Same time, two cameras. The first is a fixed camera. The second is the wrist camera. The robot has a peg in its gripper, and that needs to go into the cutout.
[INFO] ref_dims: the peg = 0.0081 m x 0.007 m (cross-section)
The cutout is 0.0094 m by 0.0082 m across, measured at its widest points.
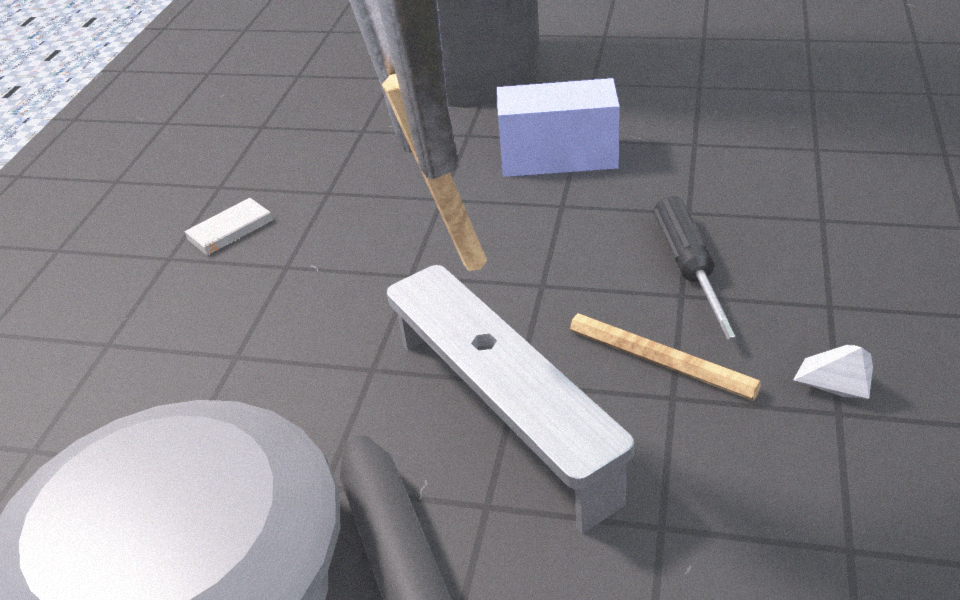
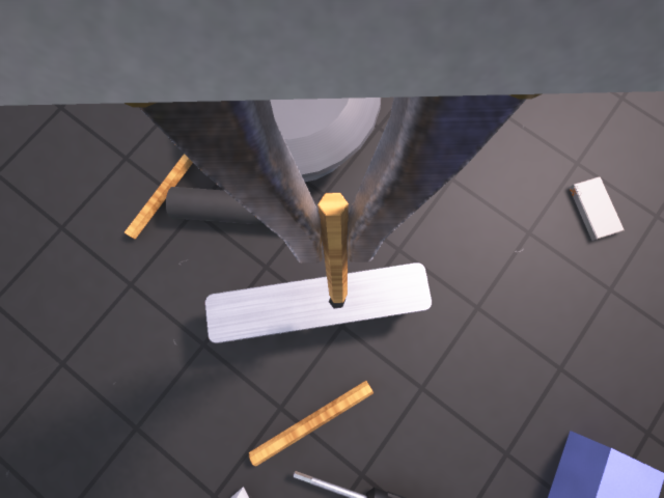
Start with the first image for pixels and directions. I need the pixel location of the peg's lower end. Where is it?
[475, 262]
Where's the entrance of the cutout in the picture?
[484, 342]
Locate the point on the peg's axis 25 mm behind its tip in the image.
[452, 210]
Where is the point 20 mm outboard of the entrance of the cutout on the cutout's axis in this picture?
[479, 299]
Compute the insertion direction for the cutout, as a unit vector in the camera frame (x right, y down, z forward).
[0.08, 0.75, 0.65]
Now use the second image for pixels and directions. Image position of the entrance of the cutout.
[337, 300]
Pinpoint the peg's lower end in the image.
[338, 295]
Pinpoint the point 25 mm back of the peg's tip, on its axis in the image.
[337, 273]
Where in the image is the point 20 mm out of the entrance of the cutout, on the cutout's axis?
[337, 297]
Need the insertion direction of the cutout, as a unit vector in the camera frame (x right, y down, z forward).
[0.00, 0.19, 0.98]
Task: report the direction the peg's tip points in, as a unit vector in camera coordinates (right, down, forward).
[0.03, 0.43, 0.90]
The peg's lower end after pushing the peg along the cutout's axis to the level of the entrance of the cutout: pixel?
[336, 300]
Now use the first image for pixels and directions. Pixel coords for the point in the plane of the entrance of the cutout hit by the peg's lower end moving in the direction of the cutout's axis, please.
[484, 342]
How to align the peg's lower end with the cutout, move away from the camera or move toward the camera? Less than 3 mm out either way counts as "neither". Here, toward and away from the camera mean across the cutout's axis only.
neither
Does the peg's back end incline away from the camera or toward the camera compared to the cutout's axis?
Toward
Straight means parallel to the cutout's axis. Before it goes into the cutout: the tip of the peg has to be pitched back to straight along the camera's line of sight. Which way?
Toward the lens
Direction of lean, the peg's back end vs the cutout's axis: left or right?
Left
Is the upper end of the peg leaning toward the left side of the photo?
Yes
